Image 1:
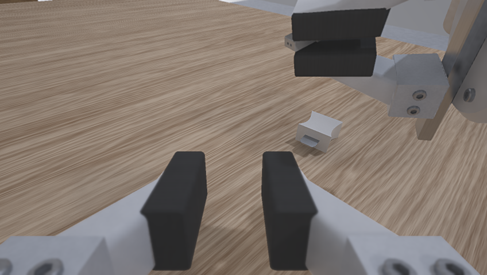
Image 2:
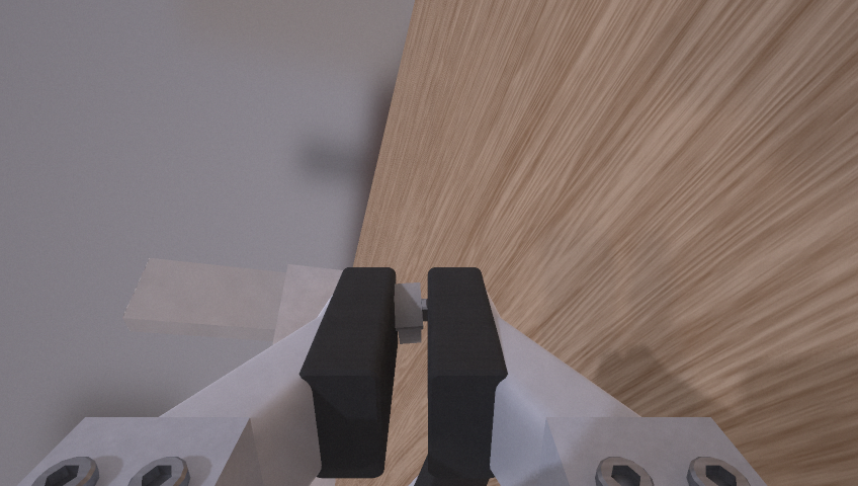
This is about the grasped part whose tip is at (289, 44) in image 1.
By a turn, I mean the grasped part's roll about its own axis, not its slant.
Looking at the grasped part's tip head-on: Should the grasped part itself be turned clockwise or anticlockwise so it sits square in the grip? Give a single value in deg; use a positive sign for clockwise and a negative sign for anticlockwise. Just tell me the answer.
-4
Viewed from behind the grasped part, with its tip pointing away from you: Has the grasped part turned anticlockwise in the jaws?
Yes
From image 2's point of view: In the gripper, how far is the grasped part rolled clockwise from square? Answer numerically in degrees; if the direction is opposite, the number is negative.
-4
